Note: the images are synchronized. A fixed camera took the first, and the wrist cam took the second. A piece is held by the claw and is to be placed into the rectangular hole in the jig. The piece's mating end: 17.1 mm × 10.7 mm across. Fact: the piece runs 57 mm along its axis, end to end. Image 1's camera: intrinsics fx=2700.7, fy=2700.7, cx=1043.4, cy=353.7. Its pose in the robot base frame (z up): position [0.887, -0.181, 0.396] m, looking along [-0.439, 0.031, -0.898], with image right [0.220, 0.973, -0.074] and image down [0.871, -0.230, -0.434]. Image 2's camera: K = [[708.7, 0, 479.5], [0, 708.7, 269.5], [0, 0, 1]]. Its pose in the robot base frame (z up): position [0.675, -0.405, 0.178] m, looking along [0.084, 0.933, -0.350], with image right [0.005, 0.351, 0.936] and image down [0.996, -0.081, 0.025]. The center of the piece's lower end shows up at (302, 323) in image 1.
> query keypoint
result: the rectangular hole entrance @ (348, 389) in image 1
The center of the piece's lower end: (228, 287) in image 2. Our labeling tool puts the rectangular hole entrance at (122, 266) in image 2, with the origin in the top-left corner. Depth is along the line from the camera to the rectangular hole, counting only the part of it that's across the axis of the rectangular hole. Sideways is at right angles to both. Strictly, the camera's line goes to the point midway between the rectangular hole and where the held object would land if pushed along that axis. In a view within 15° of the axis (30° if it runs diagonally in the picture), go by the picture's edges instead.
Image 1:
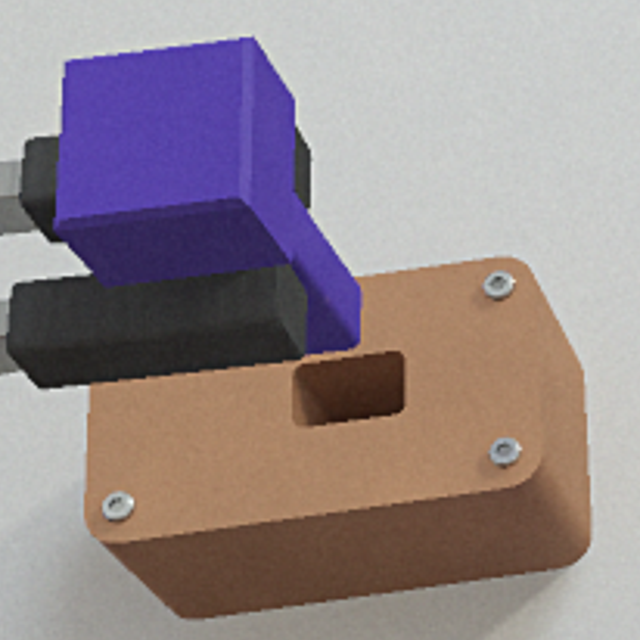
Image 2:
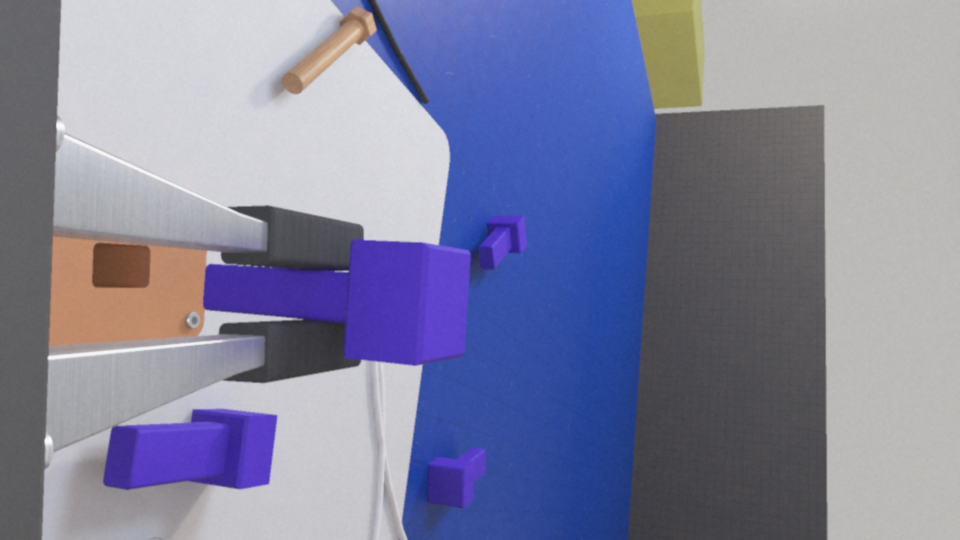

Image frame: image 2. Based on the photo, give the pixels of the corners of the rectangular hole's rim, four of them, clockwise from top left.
(93, 242), (150, 245), (149, 287), (91, 288)
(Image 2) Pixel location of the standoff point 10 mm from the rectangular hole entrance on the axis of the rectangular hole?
(153, 267)
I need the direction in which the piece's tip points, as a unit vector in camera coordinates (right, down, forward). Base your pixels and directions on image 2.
[-0.93, -0.05, 0.35]
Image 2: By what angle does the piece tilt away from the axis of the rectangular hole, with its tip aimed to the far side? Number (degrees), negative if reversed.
0
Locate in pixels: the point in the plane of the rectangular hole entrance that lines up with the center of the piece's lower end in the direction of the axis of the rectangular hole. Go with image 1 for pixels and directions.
(366, 412)
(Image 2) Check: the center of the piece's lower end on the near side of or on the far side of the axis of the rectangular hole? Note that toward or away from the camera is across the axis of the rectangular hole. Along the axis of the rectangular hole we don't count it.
Far side
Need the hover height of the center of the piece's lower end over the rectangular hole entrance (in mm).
30.3
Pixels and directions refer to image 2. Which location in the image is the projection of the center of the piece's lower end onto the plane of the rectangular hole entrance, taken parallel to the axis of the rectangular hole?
(130, 283)
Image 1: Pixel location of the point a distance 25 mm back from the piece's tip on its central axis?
(241, 244)
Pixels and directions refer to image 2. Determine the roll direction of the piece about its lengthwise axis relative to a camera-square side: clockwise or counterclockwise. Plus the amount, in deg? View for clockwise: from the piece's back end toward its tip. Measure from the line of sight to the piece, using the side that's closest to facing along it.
2° counterclockwise
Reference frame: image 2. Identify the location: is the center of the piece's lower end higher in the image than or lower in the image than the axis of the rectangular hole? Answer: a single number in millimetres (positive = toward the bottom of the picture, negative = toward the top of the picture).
+4.3
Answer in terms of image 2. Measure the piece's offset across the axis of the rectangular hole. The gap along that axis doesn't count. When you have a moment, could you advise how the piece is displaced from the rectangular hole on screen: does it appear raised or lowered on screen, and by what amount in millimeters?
Lowered, 4.3 mm
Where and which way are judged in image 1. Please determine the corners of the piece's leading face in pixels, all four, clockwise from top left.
(246, 299), (359, 285), (358, 347), (244, 361)
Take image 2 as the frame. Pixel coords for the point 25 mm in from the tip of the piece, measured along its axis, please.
(318, 294)
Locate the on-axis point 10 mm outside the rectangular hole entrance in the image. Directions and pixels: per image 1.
(328, 360)
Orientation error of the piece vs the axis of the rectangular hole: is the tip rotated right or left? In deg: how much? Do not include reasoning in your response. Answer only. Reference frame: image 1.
1° right
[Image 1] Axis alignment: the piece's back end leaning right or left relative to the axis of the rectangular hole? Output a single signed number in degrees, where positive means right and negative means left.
-1
